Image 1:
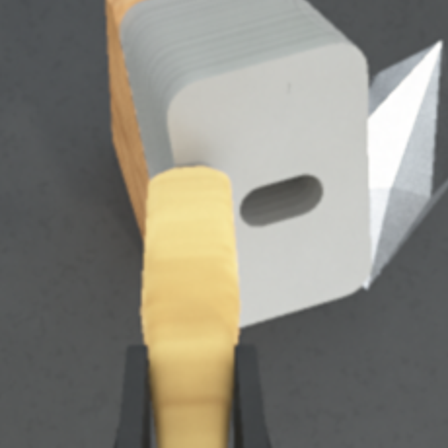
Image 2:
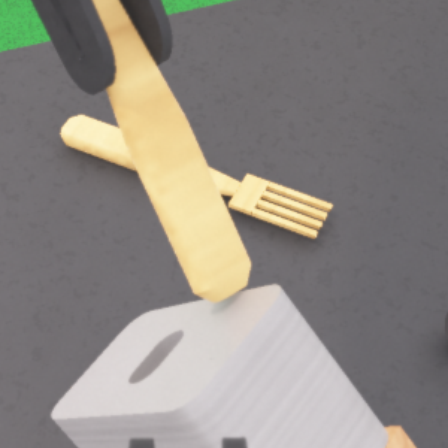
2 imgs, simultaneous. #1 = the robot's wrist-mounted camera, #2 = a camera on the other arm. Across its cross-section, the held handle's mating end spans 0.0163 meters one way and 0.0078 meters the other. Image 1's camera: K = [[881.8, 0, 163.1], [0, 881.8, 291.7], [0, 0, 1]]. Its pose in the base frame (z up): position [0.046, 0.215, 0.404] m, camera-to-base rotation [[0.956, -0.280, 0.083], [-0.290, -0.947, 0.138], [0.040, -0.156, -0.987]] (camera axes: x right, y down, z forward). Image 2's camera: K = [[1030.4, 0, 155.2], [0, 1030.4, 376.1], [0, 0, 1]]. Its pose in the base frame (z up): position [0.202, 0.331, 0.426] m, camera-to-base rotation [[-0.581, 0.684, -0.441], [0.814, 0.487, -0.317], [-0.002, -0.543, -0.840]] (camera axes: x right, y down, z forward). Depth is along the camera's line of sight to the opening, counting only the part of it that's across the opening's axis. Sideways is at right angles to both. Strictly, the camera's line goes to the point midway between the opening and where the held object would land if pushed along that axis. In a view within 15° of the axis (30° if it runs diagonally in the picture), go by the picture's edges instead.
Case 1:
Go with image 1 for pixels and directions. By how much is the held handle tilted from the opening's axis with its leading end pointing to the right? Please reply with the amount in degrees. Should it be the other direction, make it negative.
+13.9

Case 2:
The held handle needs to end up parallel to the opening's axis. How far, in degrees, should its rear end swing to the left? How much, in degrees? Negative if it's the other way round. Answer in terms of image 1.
-13.9
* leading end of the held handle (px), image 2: [229, 293]

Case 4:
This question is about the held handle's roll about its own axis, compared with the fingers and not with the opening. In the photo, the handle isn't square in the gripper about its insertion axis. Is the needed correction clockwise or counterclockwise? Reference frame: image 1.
Clockwise

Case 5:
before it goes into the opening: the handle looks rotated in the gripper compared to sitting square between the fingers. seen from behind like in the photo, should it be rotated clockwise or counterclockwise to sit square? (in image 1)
clockwise
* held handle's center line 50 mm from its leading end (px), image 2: [138, 93]

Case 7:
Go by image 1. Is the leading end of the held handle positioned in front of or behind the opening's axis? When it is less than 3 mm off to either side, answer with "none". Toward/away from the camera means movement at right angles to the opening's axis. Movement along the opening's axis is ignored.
in front
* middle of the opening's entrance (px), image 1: [281, 201]
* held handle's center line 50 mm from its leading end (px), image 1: [191, 348]
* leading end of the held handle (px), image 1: [189, 177]

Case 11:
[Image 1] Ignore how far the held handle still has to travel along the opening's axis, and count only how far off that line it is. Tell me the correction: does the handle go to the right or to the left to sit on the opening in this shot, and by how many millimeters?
To the right, 13.6 millimeters

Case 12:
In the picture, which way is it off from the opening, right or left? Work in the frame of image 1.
left
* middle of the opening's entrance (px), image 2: [156, 356]
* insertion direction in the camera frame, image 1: [-0.24, -0.59, 0.77]
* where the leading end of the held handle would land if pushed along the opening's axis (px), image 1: [187, 174]
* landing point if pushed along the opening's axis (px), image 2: [233, 297]
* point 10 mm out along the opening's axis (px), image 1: [298, 226]

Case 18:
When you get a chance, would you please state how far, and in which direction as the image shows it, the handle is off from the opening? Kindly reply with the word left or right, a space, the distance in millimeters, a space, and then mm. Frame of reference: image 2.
right 22.8 mm

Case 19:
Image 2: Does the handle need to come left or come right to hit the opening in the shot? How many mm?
Left, 22.8 mm

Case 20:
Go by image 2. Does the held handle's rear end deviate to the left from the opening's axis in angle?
no

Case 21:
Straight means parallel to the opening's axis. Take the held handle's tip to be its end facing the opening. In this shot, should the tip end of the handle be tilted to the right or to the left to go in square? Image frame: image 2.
It should be tilted to the right.
